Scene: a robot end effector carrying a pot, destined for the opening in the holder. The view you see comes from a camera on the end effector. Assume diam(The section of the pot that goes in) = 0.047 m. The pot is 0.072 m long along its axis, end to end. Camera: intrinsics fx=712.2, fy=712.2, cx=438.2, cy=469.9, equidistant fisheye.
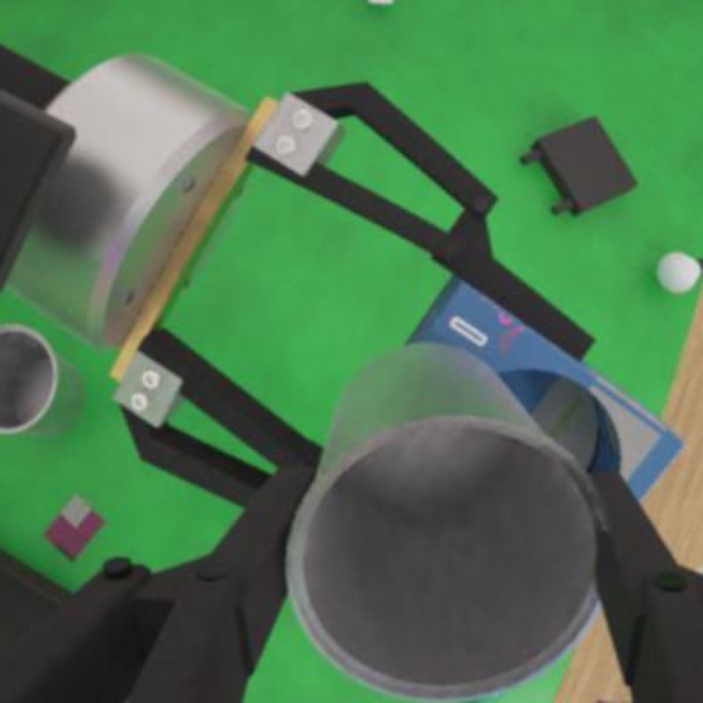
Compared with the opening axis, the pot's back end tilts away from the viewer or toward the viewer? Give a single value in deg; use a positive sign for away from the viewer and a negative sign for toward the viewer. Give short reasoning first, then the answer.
If it were straight, the pot would be seen about 18° from end-on
It's seen about 19° from end-on
Its back end leans 19 - 18 = 1° away from the viewer, so its tip points toward the viewer
=> 1

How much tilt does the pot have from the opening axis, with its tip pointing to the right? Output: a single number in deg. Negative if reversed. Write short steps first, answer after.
Tip at (425, 433)
50 mm back along its center line: (441, 518)
If it were straight, that would be at (429, 518)
The difference has a component of 12.2 px to the right
At about 5.31 px/mm, that's 12.2 / 5.31 = 2.3 mm
Its back end leans asin(2.3 / 50) = 3° that way, so its tip points to the left
=> -3

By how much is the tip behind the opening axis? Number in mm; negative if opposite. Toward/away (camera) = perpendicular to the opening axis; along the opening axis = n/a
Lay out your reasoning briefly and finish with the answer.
Tip at (425, 433), opening at (523, 468)
Gap along the axis ≈ 10.6 mm
Pushed straight in, it lands at (424, 421)
Its miss has a component of 69.1 px toward the viewer
Scale that way ≈ 3.47 px/mm
Offset = 69.1 / 3.47 = 19.9 mm
=> -19.9

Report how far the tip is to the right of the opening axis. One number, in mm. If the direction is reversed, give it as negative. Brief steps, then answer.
Tip at (425, 433), opening at (523, 468)
Gap along the axis ≈ 10.6 mm
Pushed straight in, it lands at (424, 421)
Its miss has a component of 85.0 px to the left
Scale that way ≈ 3.69 px/mm
Offset = 85.0 / 3.69 = 23.0 mm
=> -23.0

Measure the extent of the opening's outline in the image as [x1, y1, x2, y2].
[421, 369, 621, 557]

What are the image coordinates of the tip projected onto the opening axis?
(529, 483)
